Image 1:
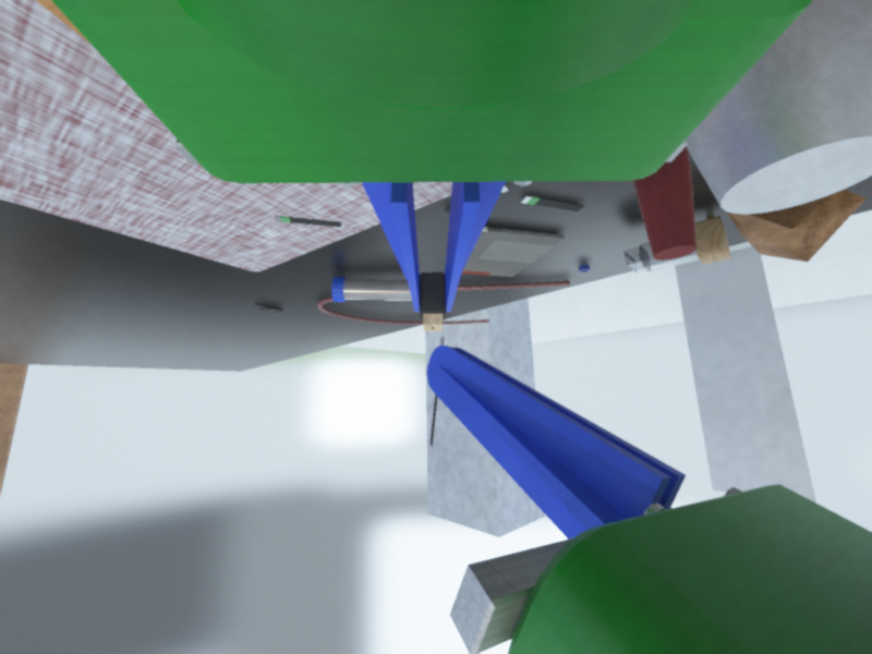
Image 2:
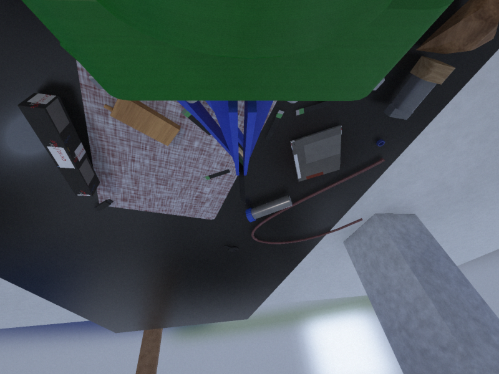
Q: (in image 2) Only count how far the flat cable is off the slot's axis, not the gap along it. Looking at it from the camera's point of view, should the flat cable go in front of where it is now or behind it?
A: behind
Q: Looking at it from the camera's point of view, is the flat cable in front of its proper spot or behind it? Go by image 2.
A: front
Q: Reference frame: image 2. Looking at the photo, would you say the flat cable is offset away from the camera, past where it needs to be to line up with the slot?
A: No
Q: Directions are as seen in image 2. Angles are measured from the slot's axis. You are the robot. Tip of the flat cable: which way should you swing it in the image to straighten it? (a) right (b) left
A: b
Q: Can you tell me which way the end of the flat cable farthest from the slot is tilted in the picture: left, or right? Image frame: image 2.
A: Left
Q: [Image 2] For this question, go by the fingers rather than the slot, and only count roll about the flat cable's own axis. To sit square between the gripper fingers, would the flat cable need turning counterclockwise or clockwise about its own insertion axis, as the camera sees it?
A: Clockwise
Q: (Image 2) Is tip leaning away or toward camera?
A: toward
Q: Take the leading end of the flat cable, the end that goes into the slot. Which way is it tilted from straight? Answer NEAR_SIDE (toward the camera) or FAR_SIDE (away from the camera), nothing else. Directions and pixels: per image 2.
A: NEAR_SIDE
